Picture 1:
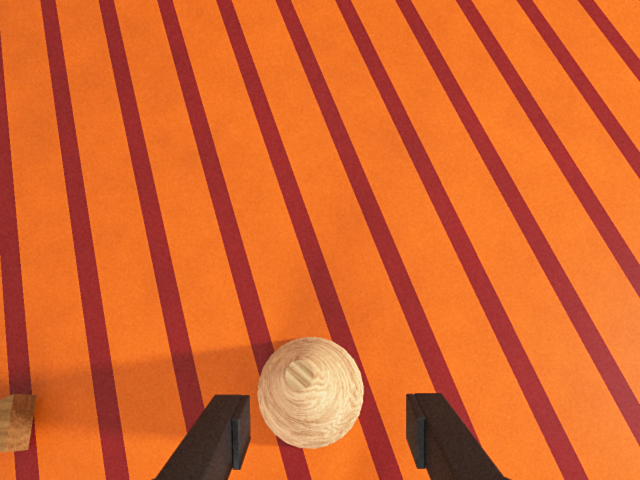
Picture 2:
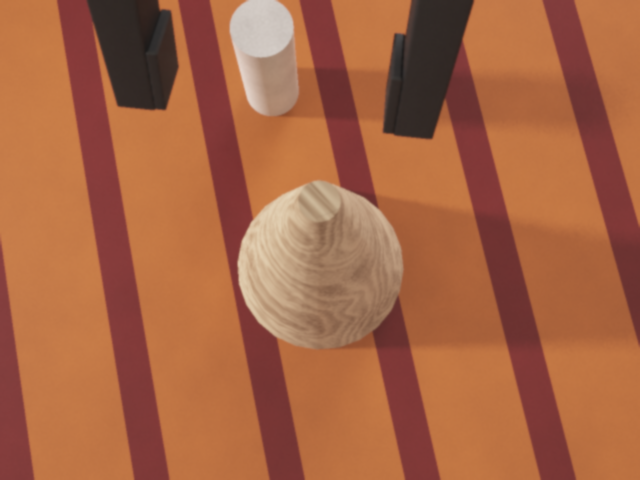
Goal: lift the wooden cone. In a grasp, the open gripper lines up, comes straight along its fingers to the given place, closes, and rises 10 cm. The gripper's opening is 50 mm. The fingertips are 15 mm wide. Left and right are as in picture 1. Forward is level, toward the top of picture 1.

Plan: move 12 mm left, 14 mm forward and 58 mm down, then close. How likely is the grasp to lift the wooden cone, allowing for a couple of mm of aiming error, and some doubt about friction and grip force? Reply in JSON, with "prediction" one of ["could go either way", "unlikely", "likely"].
{"prediction": "likely"}

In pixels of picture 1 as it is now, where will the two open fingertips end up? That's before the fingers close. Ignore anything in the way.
(246, 384) and (355, 383)

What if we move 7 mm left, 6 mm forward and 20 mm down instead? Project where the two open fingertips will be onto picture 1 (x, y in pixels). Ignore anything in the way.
(242, 400) and (377, 399)

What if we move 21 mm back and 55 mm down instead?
(268, 469) and (388, 469)
